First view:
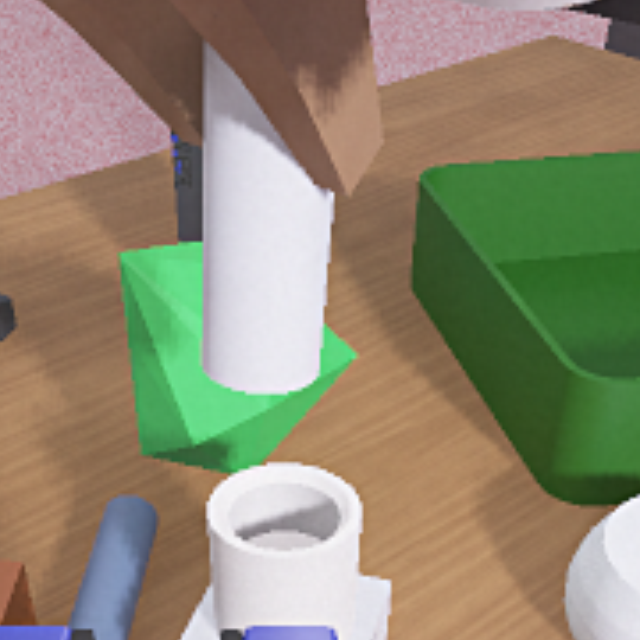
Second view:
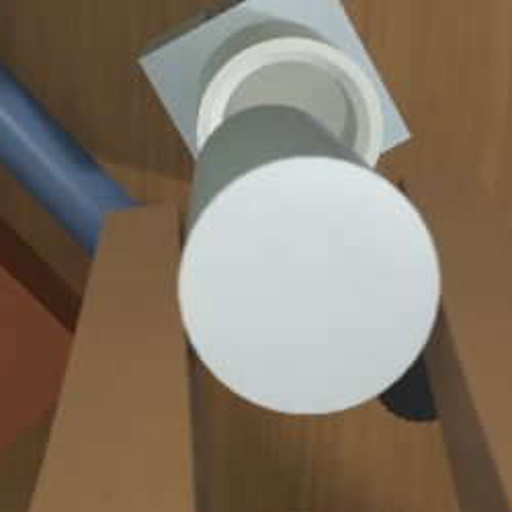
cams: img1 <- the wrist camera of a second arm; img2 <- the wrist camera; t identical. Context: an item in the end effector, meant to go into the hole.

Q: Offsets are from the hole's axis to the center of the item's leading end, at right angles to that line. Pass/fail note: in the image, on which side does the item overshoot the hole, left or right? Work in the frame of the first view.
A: Left

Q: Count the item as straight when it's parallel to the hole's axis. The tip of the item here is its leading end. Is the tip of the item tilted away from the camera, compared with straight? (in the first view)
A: No

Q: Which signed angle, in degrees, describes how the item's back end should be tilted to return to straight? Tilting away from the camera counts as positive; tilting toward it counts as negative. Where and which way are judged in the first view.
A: -4°

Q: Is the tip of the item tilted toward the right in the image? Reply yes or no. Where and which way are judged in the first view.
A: no

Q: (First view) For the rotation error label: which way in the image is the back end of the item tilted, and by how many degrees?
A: Right, 3°

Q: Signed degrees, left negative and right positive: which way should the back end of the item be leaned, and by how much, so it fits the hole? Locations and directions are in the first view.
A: -3°

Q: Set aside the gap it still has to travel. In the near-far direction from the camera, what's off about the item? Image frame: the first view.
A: It's too far from the camera.

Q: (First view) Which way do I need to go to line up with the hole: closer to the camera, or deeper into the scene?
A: Closer to the camera.
